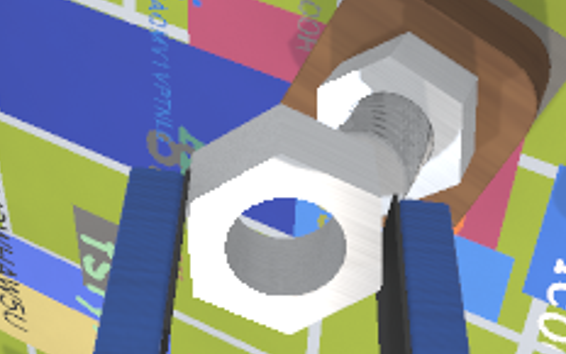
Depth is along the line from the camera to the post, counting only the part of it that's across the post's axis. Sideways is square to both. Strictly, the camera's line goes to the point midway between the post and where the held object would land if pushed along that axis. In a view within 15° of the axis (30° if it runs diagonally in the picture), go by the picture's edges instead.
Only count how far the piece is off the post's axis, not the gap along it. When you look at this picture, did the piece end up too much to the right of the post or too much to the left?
left
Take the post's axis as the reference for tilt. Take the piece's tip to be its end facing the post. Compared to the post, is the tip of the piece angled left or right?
Left.
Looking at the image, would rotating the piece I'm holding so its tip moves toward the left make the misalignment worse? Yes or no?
Yes
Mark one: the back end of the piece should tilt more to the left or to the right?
left
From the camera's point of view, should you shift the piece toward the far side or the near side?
The far side
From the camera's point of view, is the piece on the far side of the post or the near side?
The near side
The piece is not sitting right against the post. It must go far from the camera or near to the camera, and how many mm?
Far from the camera, by 2 mm.
